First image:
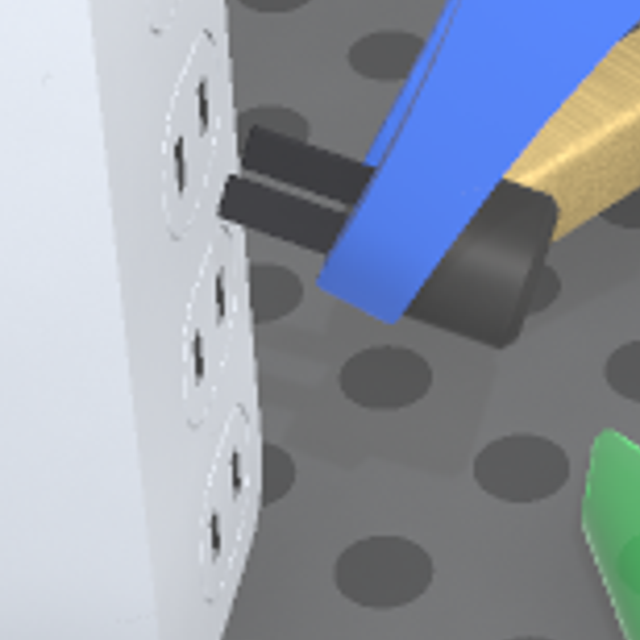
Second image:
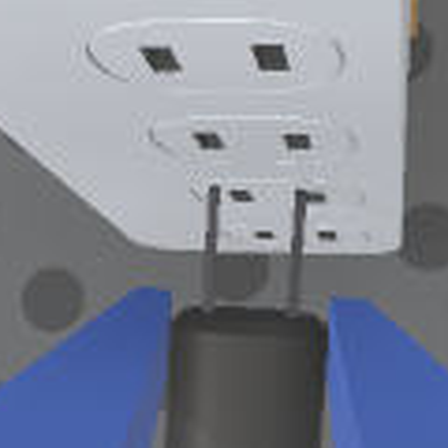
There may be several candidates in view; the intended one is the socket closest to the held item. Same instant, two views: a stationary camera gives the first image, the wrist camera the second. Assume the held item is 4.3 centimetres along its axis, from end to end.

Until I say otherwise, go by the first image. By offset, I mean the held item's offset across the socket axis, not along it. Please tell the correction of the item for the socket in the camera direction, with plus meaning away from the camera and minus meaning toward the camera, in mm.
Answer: -4 mm
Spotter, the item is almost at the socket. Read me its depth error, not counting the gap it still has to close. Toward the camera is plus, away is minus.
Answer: -4 mm
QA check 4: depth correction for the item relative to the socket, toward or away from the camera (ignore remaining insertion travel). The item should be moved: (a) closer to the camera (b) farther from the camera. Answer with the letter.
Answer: a
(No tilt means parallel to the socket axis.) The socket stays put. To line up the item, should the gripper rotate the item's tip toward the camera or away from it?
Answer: Rotate the tip 8.2° away from the camera.
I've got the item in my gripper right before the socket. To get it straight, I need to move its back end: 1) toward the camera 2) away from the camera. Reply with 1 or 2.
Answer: 1
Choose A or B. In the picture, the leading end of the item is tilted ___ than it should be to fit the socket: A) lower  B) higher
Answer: B
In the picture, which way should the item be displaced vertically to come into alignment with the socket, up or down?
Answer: Up
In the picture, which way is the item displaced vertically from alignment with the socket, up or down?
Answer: Down
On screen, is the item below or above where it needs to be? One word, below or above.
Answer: below
